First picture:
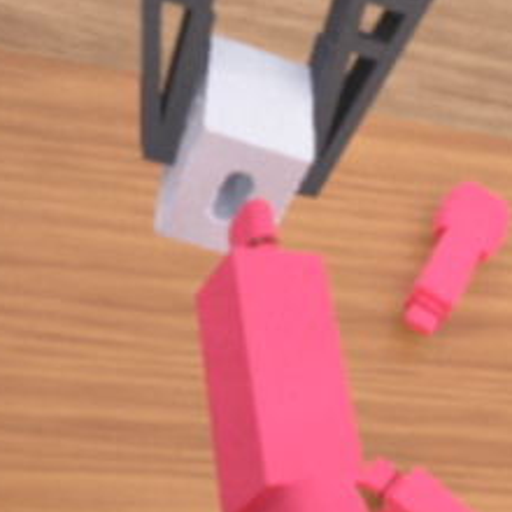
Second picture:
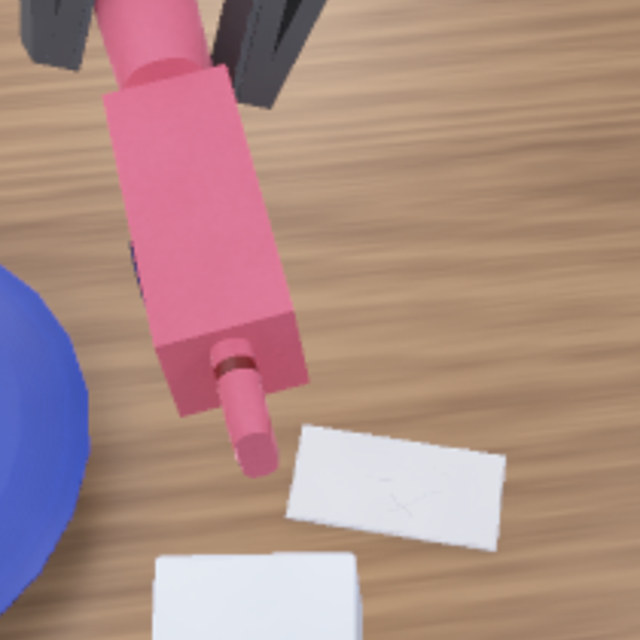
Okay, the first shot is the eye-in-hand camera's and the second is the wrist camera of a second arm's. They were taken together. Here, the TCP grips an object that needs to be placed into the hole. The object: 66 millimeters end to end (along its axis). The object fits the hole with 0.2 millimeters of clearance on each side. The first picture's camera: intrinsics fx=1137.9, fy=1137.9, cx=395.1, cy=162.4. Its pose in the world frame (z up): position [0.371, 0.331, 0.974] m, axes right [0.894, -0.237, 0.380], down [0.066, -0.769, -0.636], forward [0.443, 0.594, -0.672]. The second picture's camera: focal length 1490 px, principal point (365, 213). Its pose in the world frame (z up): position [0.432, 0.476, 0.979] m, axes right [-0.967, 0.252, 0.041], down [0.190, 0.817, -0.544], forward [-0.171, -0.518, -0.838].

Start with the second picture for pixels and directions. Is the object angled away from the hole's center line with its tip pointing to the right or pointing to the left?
Right
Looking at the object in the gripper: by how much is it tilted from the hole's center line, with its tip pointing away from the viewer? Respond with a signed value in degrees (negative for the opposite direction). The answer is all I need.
-14
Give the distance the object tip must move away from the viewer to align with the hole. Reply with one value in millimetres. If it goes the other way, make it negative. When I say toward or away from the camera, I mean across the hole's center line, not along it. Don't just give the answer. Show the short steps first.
The second picture: tip at (257, 455), hole at (266, 579)
The first picture: tip at (248, 214), hole at (231, 198)
Let g be the gap along the axis, d the offset away from the second picture's camera, and s the offset to the right in the second picture
s ≈ -1.0 mm
In the second picture it looks 10.6 mm out along the axis: 0.98 g - 0.19 d = 10.6
In the first picture it looks 2.1 mm out along the axis: 0.66 g + 0.73 d - 0.17 s = 2.1
Solving: g = 9.6 mm, d = -6.1 mm
Answer: 6.1
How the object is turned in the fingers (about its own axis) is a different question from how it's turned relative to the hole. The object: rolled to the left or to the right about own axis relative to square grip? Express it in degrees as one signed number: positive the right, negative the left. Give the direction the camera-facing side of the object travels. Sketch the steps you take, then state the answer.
Across its tip, its midline runs from (239, 460) to (275, 450)
Square in the fingers, that would run from (240, 456) to (274, 455)
So it's rolled about 28° to the left
Answer: -28
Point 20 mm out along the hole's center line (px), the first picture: (226, 297)
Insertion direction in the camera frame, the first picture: [-0.08, -0.63, 0.77]
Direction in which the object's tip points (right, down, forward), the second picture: [0.25, 0.77, -0.59]
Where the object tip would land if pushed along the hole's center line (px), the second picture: (255, 565)
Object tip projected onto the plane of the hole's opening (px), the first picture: (249, 169)
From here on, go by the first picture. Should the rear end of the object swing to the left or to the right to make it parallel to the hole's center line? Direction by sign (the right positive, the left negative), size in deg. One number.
-10
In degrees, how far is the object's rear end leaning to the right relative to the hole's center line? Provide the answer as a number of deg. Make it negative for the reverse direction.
10
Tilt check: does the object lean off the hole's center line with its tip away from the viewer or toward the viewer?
Toward
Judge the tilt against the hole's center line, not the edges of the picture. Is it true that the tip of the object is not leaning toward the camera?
No
